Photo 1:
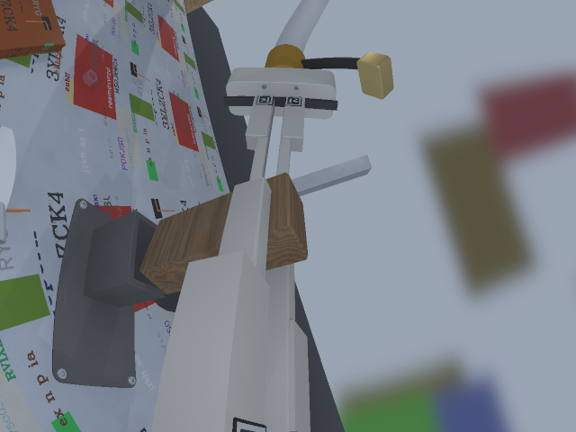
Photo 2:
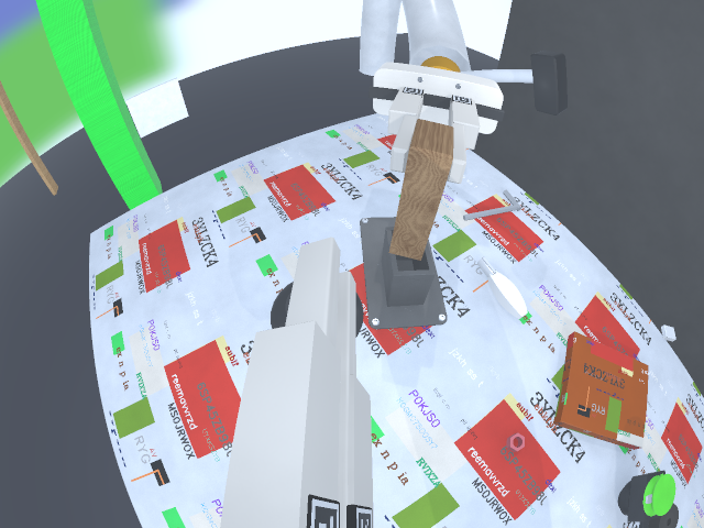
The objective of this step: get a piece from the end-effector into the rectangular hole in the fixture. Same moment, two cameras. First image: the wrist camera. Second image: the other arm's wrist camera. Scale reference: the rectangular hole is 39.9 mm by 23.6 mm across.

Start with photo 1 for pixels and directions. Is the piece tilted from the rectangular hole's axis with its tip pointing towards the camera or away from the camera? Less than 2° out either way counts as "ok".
away

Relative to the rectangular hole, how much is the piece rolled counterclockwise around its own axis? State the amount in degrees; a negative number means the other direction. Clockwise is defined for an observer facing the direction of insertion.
-18.4
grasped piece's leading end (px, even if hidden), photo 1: x=160, y=256
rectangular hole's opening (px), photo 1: x=149, y=253
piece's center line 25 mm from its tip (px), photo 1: x=192, y=246
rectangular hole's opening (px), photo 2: x=409, y=249
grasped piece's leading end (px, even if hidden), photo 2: x=408, y=238
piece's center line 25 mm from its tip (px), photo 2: x=415, y=213
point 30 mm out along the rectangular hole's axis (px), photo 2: x=415, y=221
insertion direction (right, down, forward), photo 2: [-0.01, 0.58, 0.82]
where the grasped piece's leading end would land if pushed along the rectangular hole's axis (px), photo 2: x=407, y=245
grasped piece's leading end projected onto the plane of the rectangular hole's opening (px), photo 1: x=150, y=259

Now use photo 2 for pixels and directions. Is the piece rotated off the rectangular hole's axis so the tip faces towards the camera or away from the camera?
towards

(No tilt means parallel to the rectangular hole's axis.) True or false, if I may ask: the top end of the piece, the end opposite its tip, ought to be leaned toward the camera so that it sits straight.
True
